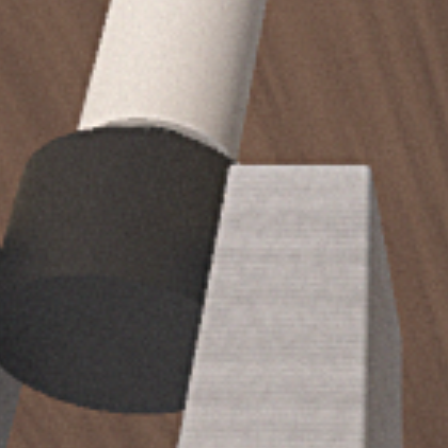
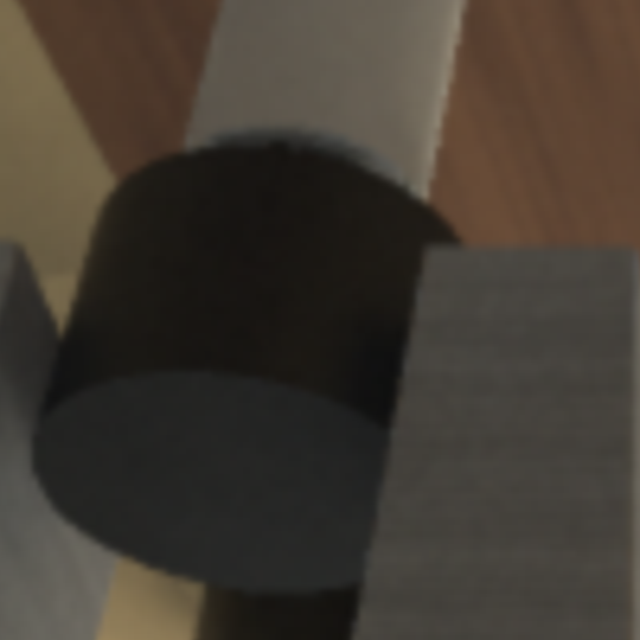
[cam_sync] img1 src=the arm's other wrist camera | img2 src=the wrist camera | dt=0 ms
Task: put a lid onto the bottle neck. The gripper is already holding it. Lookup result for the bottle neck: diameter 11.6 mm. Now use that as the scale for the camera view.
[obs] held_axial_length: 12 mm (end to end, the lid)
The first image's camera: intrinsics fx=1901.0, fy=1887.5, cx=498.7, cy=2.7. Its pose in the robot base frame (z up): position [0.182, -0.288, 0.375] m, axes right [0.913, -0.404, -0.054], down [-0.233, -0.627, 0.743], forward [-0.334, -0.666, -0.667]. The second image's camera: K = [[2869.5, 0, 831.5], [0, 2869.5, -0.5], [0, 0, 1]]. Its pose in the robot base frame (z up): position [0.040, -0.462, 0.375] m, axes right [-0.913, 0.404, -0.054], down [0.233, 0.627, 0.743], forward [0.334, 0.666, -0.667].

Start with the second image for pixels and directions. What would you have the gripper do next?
It's lined up and straight, so slide it straight on.
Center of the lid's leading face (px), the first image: (146, 199)
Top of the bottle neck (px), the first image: (153, 165)
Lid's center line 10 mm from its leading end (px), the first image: (119, 319)
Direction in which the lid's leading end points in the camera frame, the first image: [0.05, -0.74, 0.67]
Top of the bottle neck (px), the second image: (298, 206)
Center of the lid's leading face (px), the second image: (286, 259)
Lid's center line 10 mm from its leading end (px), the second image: (245, 442)
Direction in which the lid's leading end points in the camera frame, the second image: [0.06, -0.74, 0.67]
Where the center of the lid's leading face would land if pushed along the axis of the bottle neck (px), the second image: (298, 207)
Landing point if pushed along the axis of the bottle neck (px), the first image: (153, 165)
